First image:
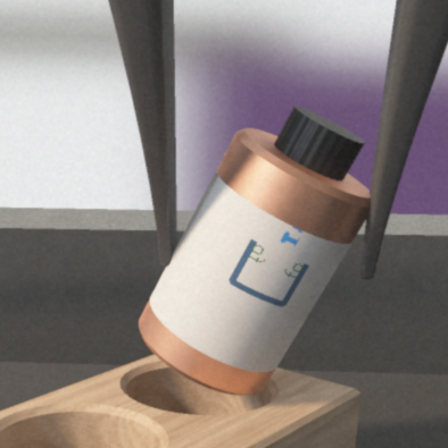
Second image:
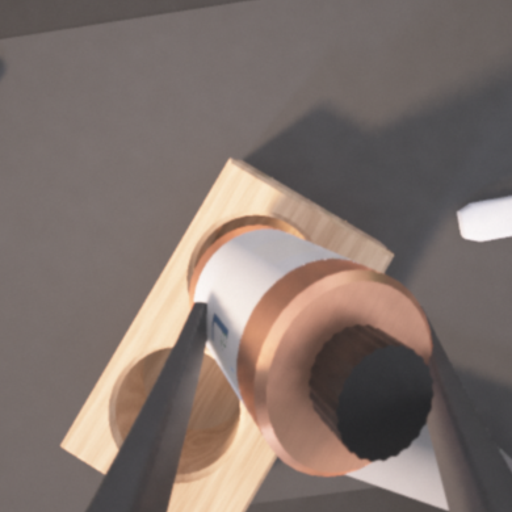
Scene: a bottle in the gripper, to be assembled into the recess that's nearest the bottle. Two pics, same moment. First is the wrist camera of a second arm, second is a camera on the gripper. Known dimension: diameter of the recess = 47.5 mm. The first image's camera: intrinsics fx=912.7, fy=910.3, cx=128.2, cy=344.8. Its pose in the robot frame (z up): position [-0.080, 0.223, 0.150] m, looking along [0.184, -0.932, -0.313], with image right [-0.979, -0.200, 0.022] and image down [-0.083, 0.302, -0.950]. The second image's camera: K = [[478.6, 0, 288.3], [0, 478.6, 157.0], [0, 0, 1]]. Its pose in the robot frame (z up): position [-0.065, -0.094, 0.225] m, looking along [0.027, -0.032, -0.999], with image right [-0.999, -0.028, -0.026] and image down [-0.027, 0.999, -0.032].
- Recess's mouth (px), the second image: (255, 278)
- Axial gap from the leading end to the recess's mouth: 10.3 mm
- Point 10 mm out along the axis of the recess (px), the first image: (200, 355)
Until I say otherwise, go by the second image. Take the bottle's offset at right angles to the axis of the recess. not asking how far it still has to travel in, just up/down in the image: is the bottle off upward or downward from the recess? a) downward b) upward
a
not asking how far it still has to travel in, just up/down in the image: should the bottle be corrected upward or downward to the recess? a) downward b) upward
b
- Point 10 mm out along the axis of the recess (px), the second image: (252, 285)
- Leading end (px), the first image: (199, 356)
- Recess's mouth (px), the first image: (198, 384)
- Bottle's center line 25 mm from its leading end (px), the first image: (236, 290)
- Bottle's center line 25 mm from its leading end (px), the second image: (278, 311)
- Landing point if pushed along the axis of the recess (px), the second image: (255, 282)
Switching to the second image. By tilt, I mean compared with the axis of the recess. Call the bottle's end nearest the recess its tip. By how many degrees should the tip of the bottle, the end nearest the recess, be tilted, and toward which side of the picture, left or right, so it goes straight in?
25° to the right
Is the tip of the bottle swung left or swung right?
It's swung left.
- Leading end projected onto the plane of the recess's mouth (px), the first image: (198, 386)
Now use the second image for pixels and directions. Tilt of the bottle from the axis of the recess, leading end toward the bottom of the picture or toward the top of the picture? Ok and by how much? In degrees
3° up
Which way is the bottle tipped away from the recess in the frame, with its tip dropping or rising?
rising
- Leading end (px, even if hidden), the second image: (252, 288)
